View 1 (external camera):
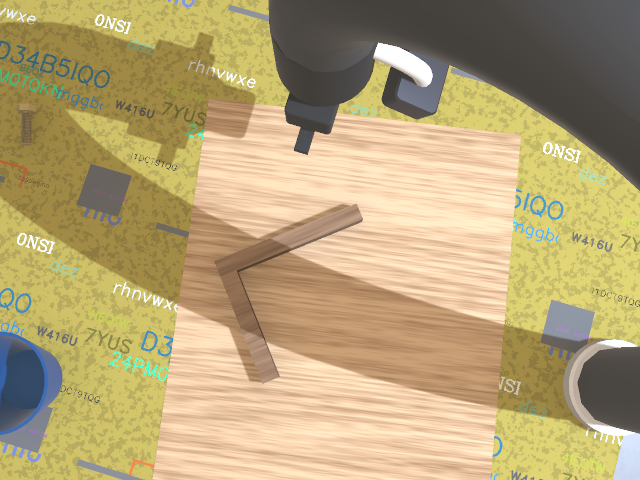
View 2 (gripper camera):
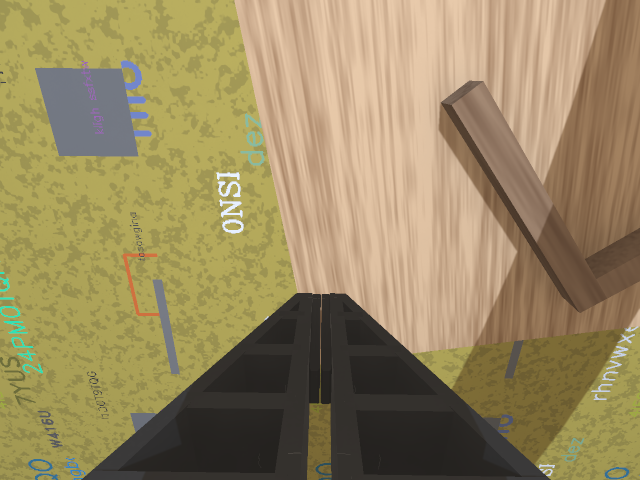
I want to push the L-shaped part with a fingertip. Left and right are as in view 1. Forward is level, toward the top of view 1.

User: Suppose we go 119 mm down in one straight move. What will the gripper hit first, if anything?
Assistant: The table
